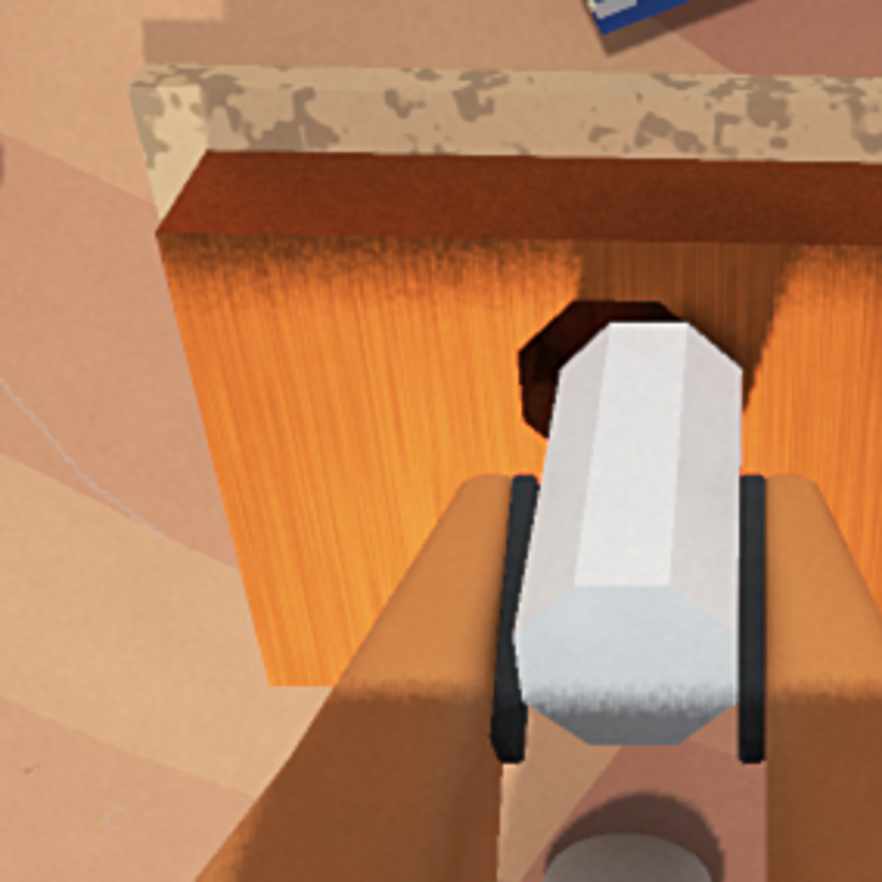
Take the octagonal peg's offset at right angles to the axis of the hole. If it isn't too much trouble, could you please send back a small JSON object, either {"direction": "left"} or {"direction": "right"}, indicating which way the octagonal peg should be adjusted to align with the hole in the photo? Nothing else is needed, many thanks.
{"direction": "left"}

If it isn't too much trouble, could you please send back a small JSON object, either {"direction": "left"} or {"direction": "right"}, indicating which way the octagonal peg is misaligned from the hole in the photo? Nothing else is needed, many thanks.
{"direction": "right"}

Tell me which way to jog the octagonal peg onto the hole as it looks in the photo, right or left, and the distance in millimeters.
Left, 3 millimeters
